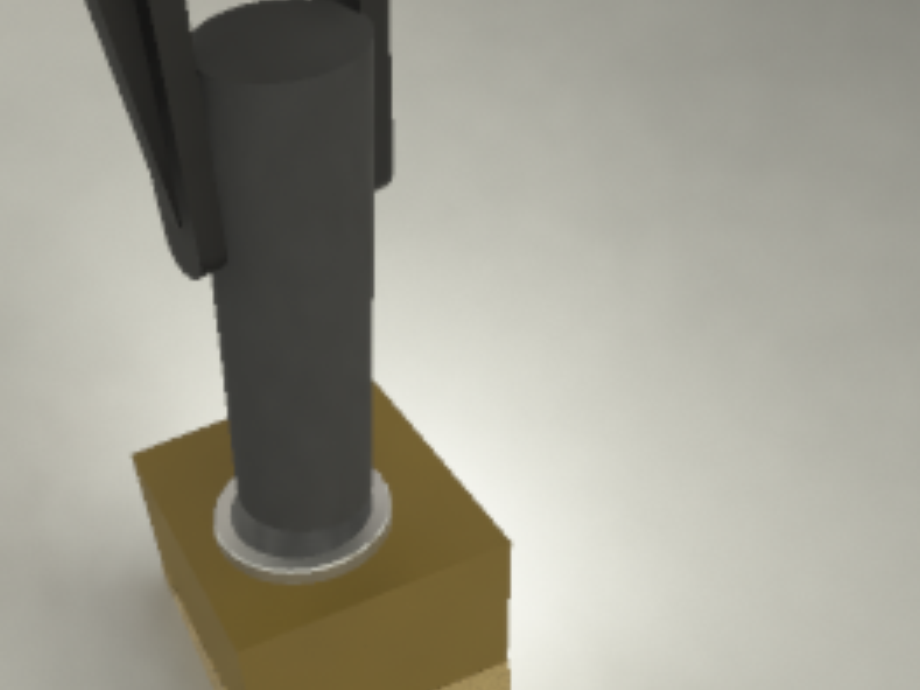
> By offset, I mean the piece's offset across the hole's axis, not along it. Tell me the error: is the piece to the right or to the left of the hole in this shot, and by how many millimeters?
To the right, 1.1 millimeters
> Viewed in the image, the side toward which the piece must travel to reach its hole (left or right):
Left
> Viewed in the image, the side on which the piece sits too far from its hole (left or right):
Right
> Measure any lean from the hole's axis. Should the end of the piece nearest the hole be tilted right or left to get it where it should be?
right
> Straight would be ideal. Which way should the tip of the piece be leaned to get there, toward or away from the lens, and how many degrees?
Toward the lens, 2°
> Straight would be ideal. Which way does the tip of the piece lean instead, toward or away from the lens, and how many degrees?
Away from the lens, 2°
